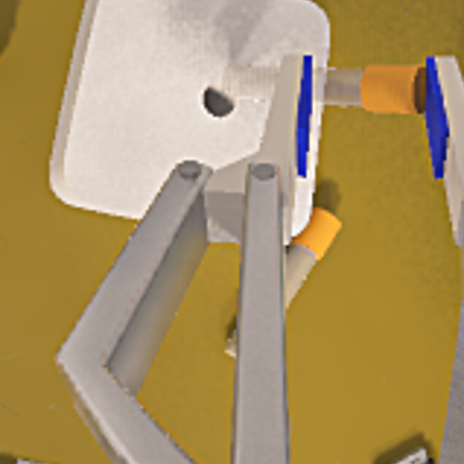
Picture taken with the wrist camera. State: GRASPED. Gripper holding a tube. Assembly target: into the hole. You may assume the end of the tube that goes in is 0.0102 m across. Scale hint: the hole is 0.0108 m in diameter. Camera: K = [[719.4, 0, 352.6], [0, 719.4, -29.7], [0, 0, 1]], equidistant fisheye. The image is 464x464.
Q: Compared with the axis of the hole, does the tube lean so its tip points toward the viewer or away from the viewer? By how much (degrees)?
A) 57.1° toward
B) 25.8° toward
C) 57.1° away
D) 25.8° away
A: B
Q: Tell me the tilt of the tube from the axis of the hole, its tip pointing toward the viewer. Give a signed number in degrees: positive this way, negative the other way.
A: 25.8
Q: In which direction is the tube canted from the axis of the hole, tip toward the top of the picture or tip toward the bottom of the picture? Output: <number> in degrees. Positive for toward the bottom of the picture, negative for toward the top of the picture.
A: -23.2
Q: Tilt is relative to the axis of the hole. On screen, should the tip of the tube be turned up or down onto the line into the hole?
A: down
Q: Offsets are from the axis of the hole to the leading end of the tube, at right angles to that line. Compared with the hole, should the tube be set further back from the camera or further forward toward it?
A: Further forward
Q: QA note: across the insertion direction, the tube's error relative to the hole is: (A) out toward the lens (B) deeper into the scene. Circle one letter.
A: B
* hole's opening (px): [219, 100]
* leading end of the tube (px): [231, 80]
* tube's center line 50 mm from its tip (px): [387, 88]
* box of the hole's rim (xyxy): [202, 82, 235, 117]
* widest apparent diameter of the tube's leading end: 31 px
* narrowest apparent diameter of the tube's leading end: 18 px
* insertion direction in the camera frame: [-0.52, 0.32, 0.79]
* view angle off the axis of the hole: 23.3°
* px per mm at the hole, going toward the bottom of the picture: 3.3
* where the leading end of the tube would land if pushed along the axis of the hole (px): [220, 86]
